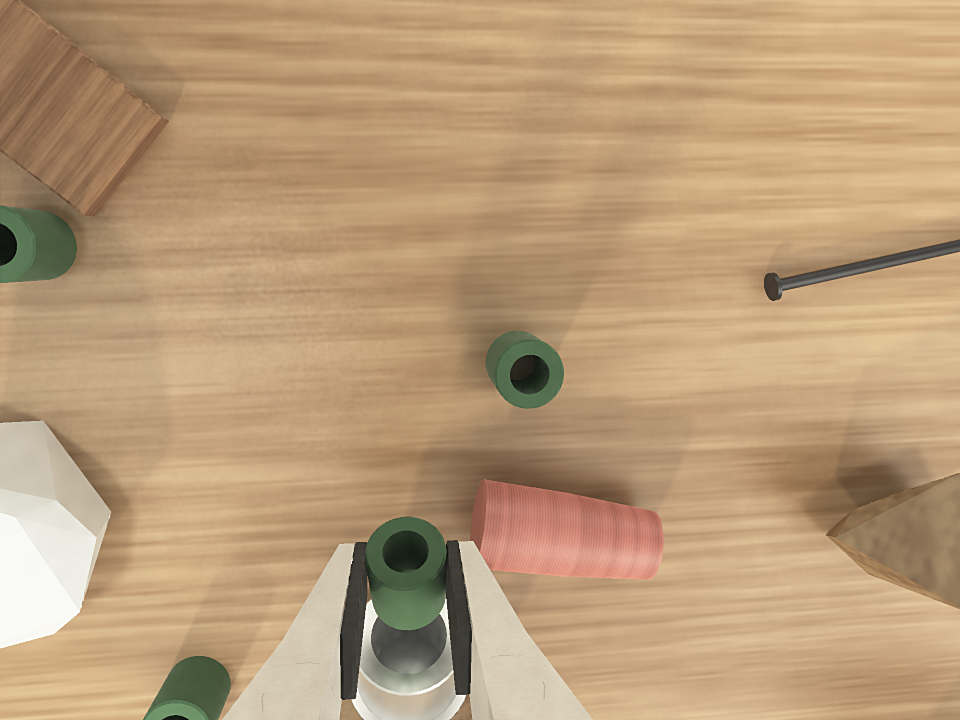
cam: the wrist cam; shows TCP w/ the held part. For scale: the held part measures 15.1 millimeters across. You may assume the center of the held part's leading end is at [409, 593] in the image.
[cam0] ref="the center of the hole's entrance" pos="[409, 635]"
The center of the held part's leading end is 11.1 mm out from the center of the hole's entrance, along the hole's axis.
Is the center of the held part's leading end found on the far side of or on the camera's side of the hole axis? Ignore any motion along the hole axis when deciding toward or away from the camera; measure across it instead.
Far side
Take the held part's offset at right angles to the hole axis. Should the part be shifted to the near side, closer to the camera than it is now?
Yes
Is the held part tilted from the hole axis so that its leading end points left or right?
Right
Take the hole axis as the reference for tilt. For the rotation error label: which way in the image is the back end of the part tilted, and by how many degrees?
Left, 2°
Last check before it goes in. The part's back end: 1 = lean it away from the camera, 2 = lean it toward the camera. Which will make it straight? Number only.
1
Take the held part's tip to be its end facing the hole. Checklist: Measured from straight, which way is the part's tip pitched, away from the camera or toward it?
The tip is pitched 2° away from the camera.
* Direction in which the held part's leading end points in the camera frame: [-0.04, 0.68, 0.73]
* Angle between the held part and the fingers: 54°
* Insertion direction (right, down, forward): [-0.07, 0.70, 0.71]
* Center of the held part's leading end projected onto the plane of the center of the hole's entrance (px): [409, 617]
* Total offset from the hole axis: 3.9 mm
